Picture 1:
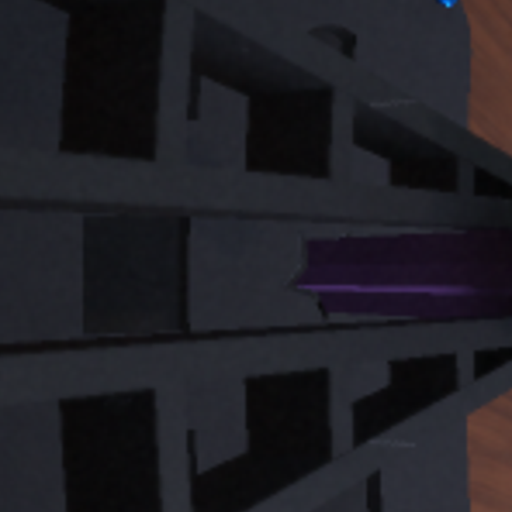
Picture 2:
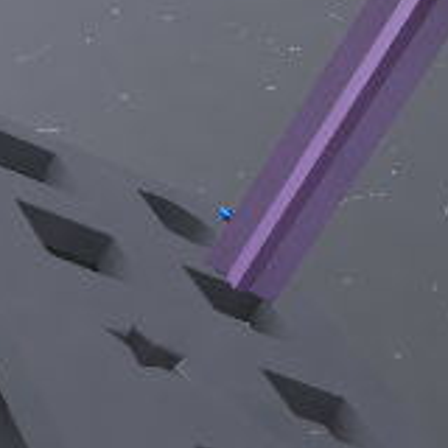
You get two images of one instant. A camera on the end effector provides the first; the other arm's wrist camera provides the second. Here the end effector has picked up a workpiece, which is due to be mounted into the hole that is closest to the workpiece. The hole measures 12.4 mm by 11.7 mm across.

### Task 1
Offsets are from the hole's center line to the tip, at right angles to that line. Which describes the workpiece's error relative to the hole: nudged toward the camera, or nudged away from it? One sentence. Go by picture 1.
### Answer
It's nudged toward the camera.

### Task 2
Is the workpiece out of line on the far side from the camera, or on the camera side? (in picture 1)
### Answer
On the camera side, 6 mm.
